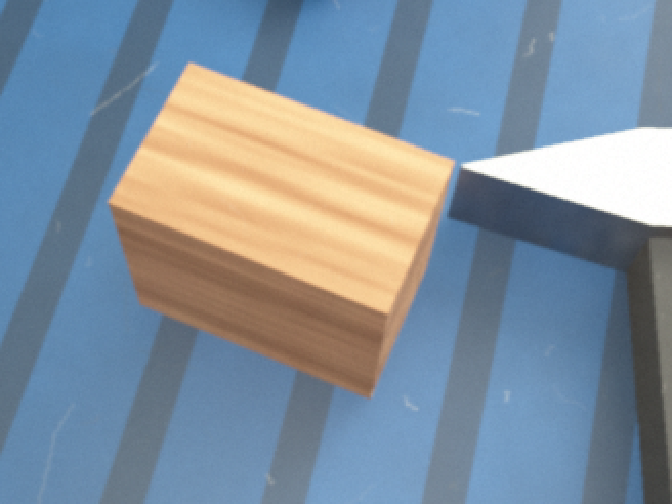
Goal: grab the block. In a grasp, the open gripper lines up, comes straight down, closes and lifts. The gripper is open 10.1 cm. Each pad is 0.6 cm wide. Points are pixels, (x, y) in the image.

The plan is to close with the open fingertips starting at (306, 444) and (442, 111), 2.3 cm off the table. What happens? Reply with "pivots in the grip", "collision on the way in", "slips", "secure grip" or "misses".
secure grip
